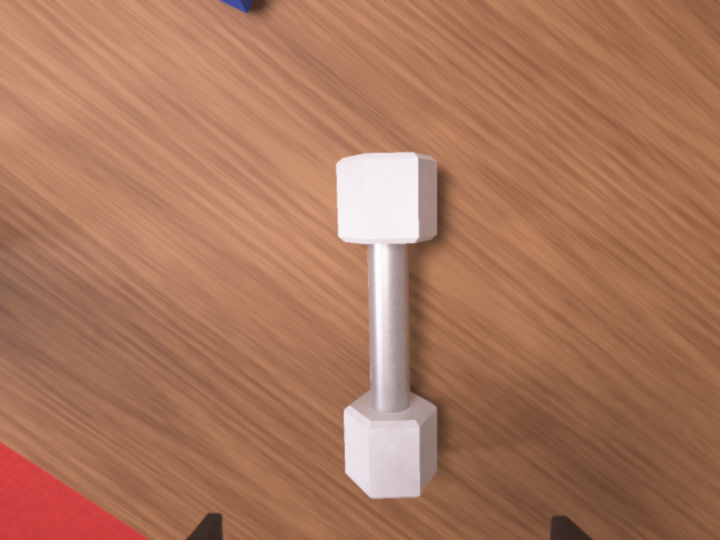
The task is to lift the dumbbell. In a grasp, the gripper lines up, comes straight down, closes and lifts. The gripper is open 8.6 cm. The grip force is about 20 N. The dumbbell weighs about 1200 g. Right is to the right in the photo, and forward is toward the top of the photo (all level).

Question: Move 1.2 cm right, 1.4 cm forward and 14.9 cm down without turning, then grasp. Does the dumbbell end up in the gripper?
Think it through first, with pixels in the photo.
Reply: Open fingertips: (316, 328) and (464, 330)
Their height above the table: 3.2 cm
Way in: clear.
The fingers overlap it by 0.4 cm from their tips.
They meet a corner or a slope.
That's too steep for friction to hold.
Answer: No

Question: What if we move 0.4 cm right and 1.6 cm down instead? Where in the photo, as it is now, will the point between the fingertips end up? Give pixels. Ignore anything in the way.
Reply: (396, 494)

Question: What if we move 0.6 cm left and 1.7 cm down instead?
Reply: (364, 491)

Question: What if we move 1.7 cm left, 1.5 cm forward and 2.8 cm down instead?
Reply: (328, 426)

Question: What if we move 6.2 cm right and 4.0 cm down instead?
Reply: (556, 451)

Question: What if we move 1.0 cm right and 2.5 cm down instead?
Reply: (412, 477)

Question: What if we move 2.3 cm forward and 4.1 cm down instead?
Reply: (379, 388)

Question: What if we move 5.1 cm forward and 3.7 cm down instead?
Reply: (380, 311)

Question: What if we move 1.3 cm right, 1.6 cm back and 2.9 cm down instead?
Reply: (418, 514)
